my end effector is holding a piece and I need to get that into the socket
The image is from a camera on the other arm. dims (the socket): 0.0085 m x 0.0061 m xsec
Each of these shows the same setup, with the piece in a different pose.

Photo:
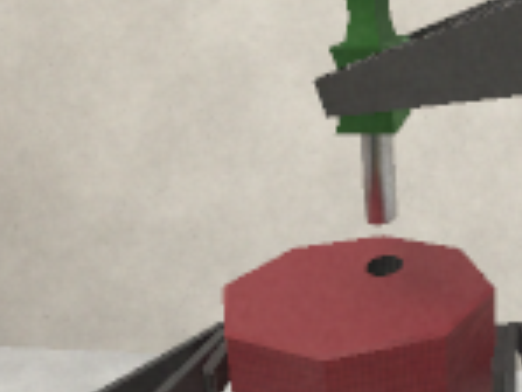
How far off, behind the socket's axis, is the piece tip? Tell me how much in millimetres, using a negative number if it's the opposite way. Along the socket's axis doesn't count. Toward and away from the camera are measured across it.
0

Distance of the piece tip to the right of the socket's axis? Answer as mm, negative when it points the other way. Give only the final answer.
0

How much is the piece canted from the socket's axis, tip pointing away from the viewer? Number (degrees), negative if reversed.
0.0

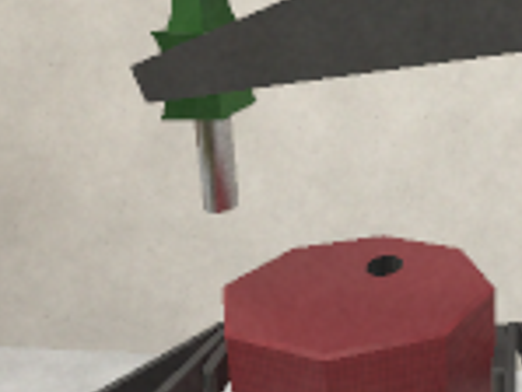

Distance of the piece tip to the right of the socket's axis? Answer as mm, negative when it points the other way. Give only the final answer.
-25

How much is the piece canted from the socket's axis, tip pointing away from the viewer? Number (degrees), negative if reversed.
-1.0

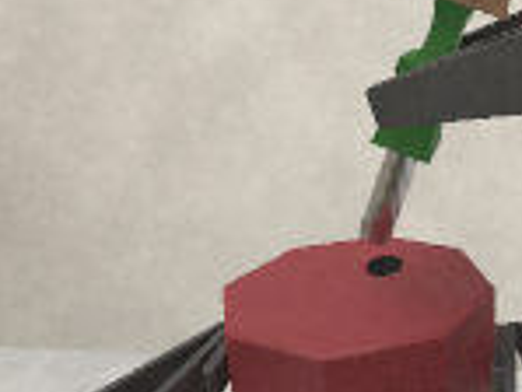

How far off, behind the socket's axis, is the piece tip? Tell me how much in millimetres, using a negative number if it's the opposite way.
-6

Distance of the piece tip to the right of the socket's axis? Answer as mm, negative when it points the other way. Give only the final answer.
-1

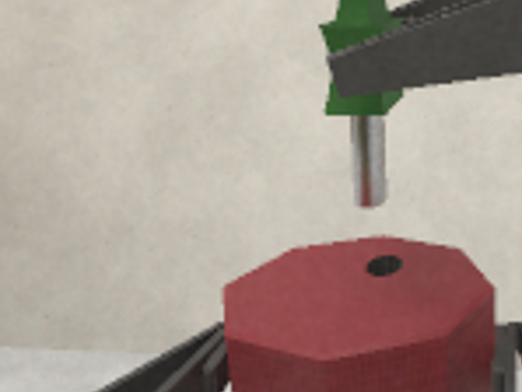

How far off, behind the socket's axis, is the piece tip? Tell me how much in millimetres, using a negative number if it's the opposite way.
0

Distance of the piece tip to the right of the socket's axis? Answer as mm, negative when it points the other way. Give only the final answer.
-2

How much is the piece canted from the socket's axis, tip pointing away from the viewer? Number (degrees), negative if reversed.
+0.3

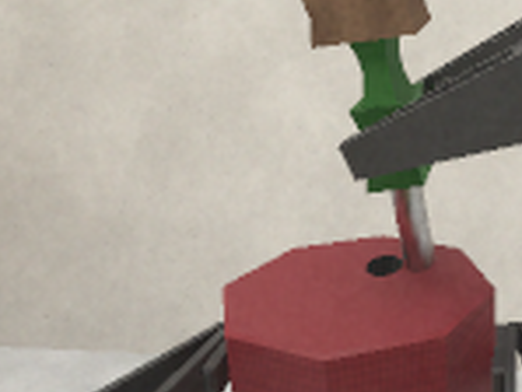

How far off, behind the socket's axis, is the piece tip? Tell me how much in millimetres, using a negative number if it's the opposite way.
-1

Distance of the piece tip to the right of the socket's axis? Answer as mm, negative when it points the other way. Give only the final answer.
+6

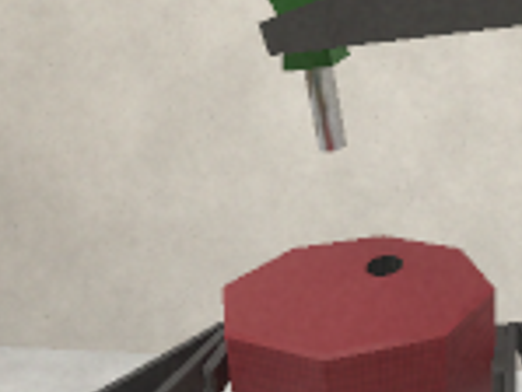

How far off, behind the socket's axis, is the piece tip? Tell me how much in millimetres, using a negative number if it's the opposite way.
+22

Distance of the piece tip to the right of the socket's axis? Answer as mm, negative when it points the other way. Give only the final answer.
-7

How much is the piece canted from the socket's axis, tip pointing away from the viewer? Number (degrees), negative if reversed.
-1.3

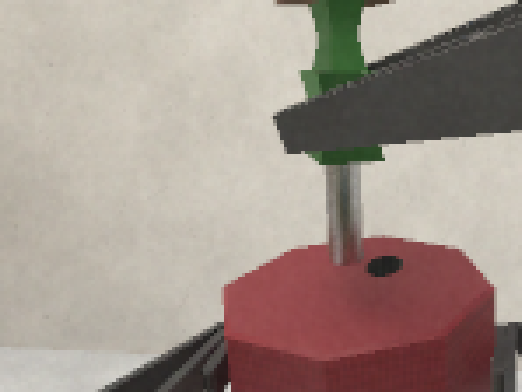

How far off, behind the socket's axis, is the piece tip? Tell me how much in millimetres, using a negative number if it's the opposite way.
-8

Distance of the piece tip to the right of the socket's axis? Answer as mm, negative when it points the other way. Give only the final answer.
-6

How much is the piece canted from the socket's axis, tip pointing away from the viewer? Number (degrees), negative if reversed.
-7.5
